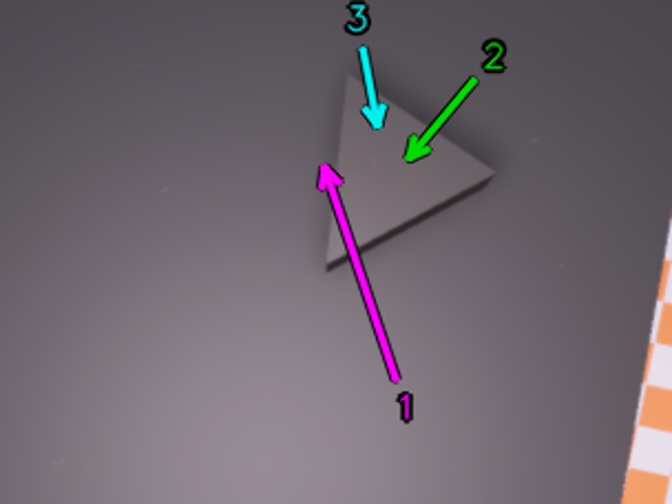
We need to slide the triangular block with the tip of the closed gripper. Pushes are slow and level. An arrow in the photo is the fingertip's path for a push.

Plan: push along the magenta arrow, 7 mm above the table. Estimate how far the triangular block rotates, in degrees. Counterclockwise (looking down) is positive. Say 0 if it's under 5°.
-75
